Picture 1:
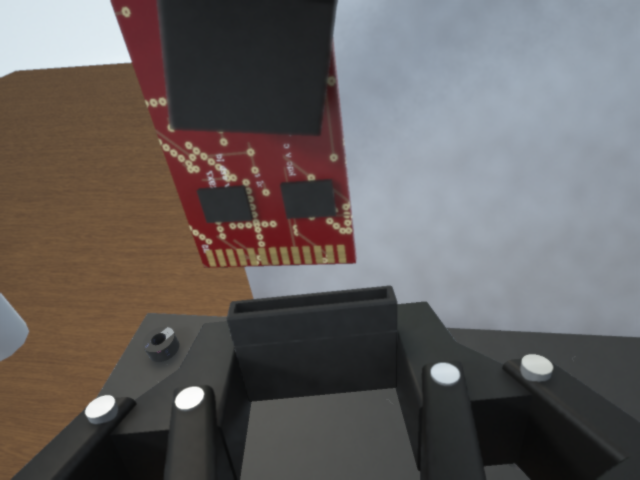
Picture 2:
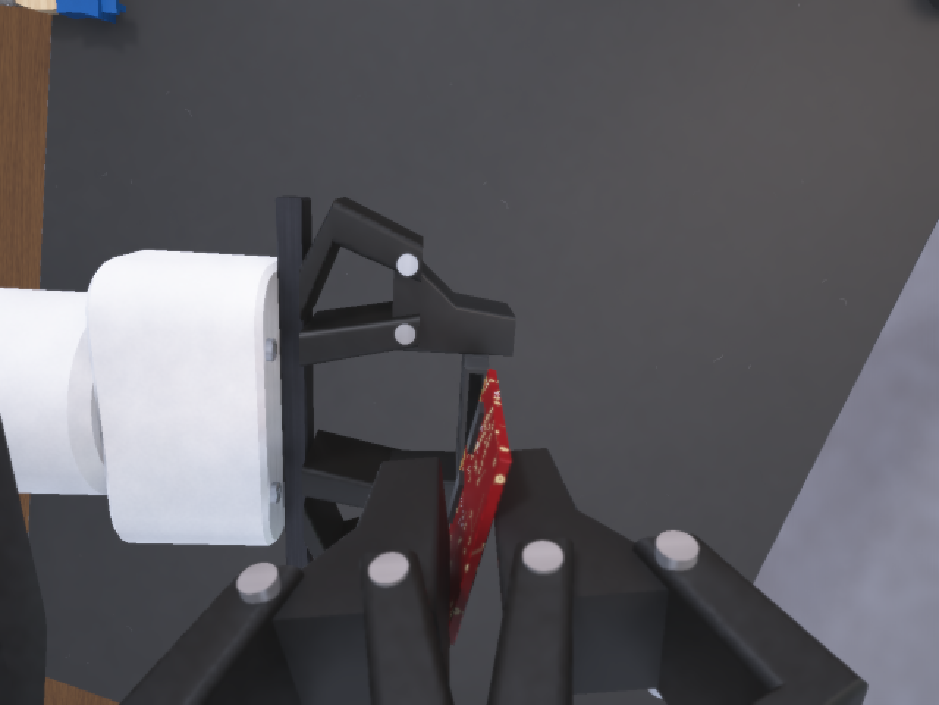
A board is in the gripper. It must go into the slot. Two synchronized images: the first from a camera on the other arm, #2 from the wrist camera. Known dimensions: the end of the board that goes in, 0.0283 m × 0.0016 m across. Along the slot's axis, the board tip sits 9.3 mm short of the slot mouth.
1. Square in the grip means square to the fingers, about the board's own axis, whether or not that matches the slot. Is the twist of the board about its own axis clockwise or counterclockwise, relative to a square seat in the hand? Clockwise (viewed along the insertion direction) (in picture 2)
Clockwise
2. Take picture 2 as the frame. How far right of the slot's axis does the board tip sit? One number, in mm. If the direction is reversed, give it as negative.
0.3
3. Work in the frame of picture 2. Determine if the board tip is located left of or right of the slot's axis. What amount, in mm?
Right, 0.3 mm
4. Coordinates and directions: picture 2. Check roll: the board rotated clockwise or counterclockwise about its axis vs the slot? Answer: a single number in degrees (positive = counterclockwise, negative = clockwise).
-11
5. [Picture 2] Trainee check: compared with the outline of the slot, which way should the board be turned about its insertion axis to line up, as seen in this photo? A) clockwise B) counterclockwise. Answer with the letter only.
B
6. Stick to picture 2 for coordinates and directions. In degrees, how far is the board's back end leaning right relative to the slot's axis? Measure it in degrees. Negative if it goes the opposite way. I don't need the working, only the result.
-1
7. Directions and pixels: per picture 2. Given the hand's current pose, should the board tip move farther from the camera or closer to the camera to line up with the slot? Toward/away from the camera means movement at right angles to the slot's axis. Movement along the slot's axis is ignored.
Farther
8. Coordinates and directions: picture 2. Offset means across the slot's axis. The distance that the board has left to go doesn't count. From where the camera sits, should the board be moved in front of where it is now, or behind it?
behind
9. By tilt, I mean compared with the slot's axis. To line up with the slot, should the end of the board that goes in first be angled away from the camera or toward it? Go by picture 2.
toward
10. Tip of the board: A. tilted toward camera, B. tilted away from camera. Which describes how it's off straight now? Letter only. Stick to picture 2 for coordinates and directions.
B
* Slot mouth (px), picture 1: (311, 300)
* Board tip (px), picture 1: (278, 263)
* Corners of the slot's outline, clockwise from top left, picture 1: (235, 303), (386, 288), (390, 298), (233, 313)
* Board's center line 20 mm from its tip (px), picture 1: (253, 157)
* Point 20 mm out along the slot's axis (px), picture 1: (298, 206)
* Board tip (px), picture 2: (473, 433)
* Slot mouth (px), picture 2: (472, 437)
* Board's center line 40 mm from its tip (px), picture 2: (475, 540)
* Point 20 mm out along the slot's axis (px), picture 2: (474, 481)
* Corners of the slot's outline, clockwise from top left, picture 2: (469, 373), (484, 373), (474, 497), (460, 497)
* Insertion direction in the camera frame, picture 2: [-0.01, -0.30, 0.95]
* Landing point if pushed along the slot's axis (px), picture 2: (472, 416)
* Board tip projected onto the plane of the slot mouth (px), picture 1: (285, 304)
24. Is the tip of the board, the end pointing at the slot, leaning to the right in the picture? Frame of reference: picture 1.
Yes
